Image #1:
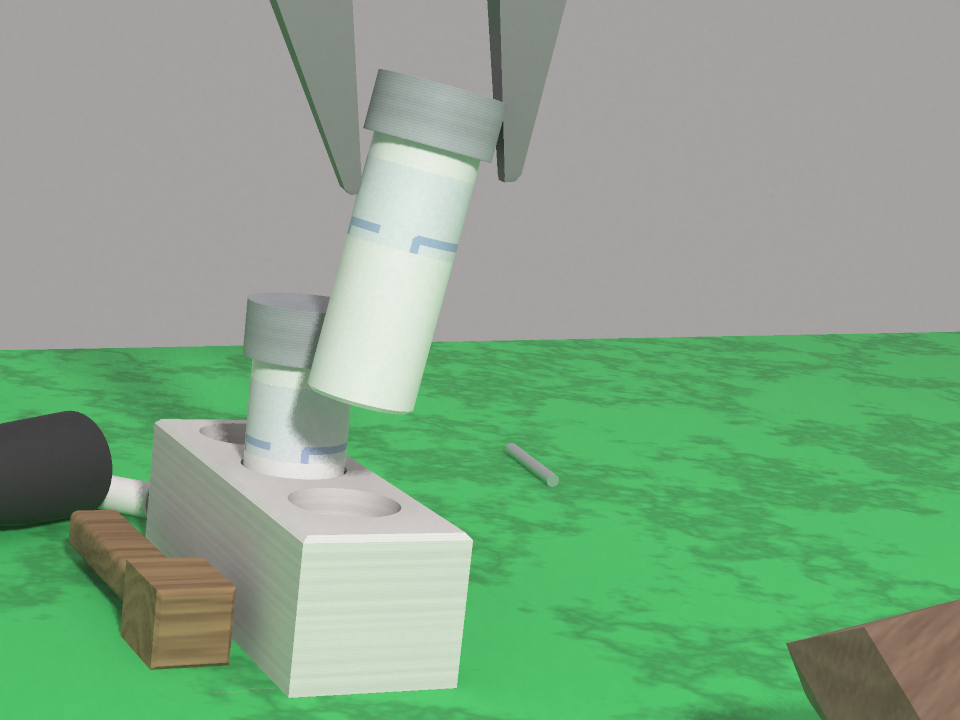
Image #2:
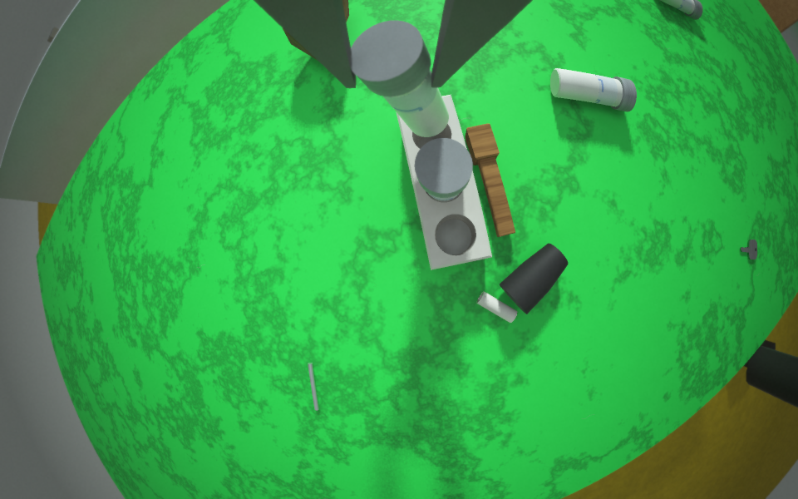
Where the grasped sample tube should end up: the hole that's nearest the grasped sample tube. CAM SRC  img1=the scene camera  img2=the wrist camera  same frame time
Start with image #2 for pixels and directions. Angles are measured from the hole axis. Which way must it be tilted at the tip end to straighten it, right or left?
left
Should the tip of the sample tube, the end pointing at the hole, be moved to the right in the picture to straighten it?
No
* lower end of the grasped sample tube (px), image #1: [359, 400]
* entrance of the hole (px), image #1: [344, 502]
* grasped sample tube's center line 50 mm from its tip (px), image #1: [418, 180]
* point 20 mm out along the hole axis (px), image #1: [353, 414]
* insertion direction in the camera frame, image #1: [-0.11, 0.98, 0.16]
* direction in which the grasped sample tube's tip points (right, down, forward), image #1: [-0.26, 0.96, 0.10]
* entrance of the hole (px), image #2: [431, 134]
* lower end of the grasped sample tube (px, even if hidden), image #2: [428, 118]
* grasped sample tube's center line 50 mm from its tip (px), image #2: [401, 75]
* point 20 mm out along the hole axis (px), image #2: [430, 121]
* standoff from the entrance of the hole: 23.5 mm
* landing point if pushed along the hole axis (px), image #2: [430, 133]
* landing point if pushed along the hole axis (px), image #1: [349, 503]
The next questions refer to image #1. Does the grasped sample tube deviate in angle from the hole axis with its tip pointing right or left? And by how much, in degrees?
left, 9°
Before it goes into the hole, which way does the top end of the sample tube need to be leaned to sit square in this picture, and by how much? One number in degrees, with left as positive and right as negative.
9°
